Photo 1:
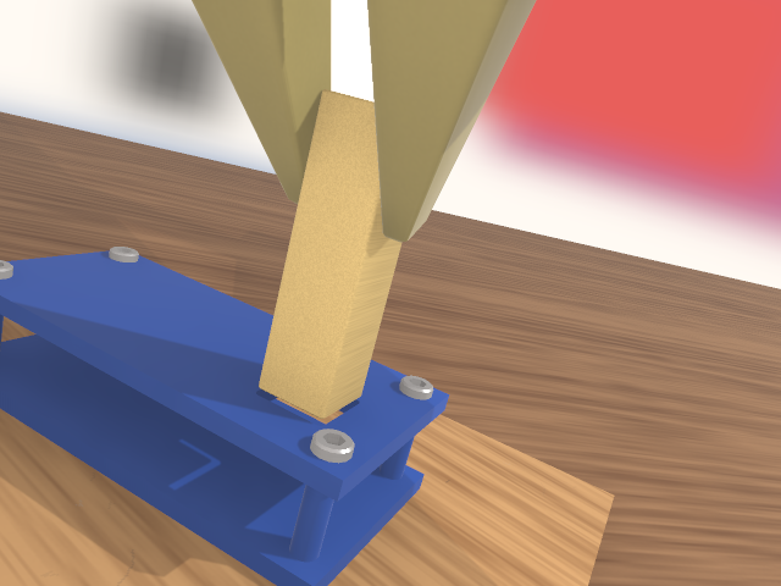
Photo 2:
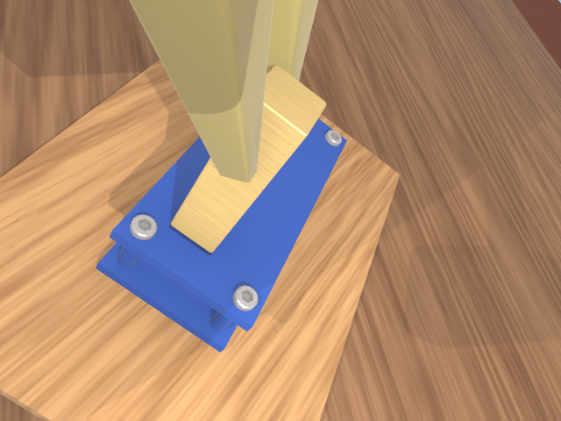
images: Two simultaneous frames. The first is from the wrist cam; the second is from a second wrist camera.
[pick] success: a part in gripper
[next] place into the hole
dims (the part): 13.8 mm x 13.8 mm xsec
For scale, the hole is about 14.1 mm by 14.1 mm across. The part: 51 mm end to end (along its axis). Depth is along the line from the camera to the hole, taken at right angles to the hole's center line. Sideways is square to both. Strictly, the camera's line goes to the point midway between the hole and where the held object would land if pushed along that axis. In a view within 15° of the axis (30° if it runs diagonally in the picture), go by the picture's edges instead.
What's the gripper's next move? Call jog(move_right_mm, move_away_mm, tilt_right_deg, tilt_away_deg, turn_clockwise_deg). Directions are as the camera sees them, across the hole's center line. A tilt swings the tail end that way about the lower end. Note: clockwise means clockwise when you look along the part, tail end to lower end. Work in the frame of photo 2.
jog(0.0, 0.1, 0, 0, 0)
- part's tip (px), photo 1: [310, 392]
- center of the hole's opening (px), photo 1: [309, 397]
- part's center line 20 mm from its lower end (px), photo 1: [336, 287]
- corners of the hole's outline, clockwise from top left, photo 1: [253, 392], [299, 372], [361, 402], [320, 427]
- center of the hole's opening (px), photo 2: [201, 224]
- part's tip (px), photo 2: [202, 223]
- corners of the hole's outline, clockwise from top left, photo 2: [193, 194], [232, 223], [210, 256], [167, 226]
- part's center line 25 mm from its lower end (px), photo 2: [238, 171]
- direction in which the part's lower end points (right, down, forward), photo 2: [-0.47, 0.52, 0.72]
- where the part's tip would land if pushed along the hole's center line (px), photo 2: [201, 225]
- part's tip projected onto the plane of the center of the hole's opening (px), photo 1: [309, 397]
